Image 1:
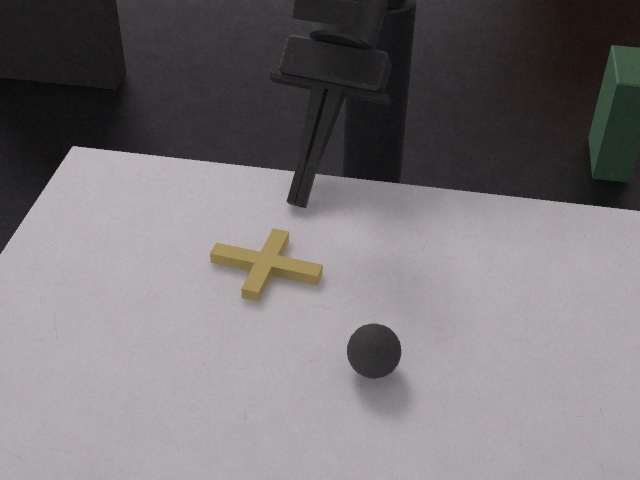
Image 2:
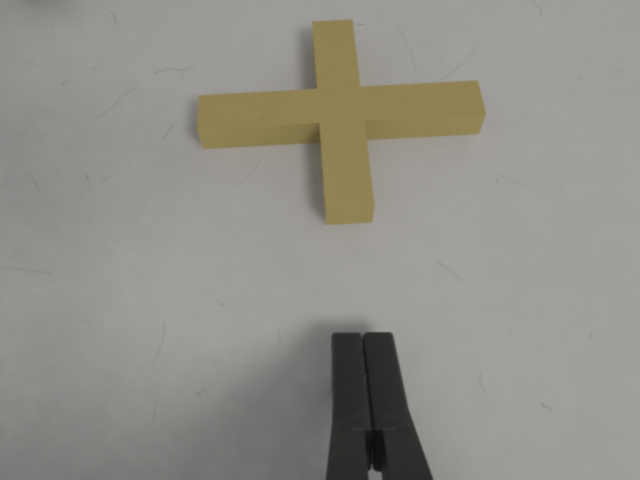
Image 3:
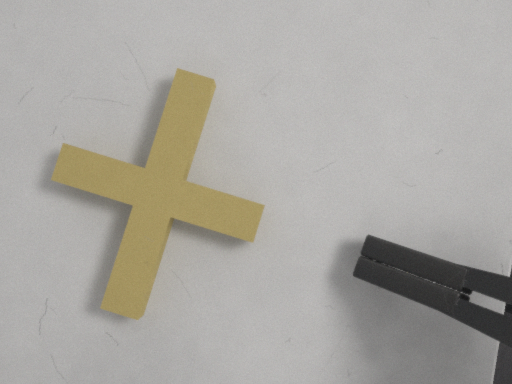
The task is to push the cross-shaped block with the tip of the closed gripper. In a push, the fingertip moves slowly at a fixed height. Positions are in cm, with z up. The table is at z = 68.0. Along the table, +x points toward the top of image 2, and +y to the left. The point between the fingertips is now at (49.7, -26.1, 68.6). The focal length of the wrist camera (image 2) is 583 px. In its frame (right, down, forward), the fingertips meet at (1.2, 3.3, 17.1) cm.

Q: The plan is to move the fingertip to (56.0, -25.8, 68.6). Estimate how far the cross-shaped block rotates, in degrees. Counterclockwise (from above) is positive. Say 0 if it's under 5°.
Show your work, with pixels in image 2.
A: The push goes from (361, 350) to (346, 173).
In image 2, it goes mostly up.
The center of mass is at (340, 114).
The push's line passes through the center of mass.
Pushing up, through the center of mass, slides it with almost no turn.
Answer: 0

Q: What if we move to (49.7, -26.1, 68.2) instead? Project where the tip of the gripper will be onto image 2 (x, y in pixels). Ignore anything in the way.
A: (361, 354)
